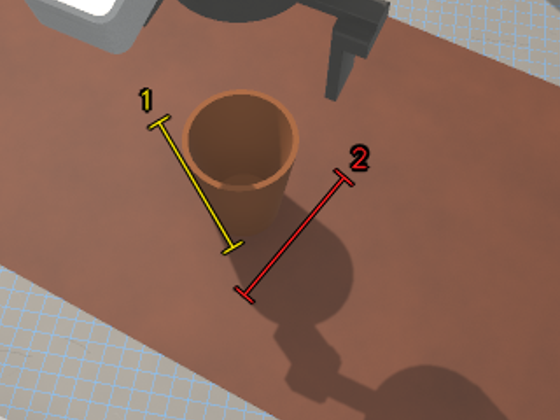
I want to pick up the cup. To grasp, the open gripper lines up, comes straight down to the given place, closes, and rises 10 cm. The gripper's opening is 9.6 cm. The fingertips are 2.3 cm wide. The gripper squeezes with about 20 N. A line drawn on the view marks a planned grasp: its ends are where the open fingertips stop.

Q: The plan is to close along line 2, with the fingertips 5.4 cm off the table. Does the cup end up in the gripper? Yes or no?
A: No
